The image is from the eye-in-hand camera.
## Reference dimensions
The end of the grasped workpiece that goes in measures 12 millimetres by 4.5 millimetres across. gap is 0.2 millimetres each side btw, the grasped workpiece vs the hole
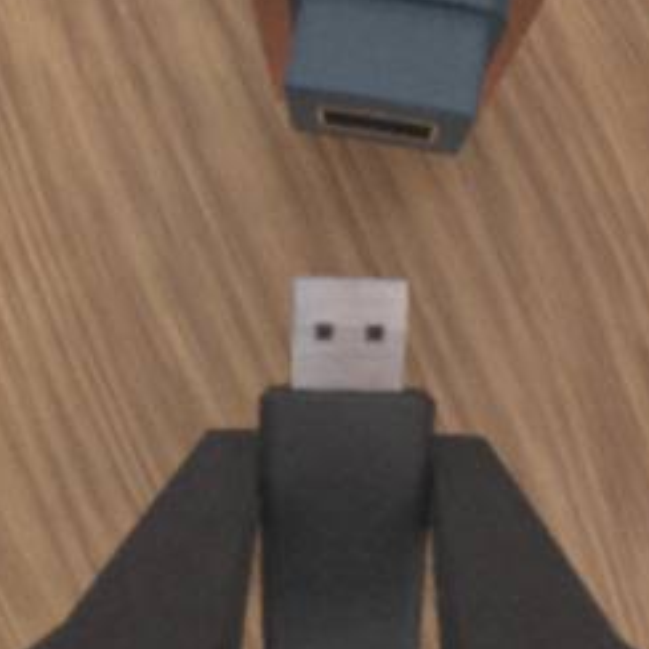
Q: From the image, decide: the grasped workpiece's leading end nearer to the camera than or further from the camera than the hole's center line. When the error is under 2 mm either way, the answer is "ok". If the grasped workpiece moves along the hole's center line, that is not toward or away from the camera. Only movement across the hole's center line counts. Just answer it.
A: ok

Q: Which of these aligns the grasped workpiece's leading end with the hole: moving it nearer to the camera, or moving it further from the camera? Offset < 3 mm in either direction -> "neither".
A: neither

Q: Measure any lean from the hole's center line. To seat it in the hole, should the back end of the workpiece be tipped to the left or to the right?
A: left

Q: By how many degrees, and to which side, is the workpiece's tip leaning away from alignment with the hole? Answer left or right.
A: 7.6 degrees, left

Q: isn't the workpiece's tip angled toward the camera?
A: yes

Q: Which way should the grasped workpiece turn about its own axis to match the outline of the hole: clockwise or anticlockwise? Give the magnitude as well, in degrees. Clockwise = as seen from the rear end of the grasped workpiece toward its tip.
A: 0.0 deg

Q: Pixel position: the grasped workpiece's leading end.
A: [350, 278]

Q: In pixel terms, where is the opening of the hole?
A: [377, 124]

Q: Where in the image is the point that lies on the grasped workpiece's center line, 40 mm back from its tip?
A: [341, 624]

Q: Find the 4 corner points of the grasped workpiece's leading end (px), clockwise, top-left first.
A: [293, 276], [408, 279], [405, 281], [296, 278]

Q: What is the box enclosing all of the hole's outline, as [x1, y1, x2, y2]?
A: [322, 108, 434, 141]

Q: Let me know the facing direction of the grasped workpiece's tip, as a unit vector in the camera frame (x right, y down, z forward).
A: [0.03, -0.98, -0.20]

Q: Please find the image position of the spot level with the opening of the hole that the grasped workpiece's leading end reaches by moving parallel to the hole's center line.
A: [377, 121]

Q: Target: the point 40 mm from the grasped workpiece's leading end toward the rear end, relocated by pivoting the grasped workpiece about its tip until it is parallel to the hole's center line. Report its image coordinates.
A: [295, 635]
